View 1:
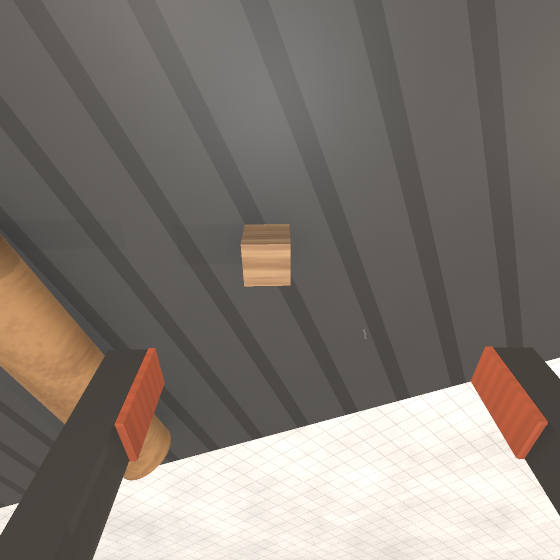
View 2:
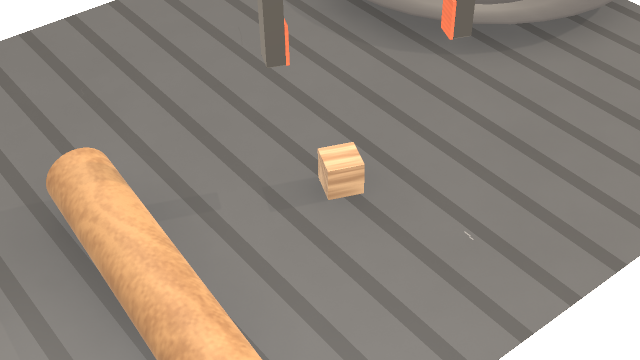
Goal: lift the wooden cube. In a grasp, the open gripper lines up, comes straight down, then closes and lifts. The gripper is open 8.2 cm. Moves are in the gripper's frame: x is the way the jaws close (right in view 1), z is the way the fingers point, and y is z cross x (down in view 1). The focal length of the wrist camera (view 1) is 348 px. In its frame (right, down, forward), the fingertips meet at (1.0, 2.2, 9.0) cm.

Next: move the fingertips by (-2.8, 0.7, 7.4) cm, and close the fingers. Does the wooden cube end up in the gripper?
Yes

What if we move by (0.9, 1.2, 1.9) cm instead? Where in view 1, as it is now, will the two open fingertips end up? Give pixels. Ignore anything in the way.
(213, 347) and (465, 346)

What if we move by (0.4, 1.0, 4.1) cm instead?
(208, 303) and (427, 302)

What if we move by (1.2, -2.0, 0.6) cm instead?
(200, 286) and (536, 285)

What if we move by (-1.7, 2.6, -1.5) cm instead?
(100, 478) and (411, 476)
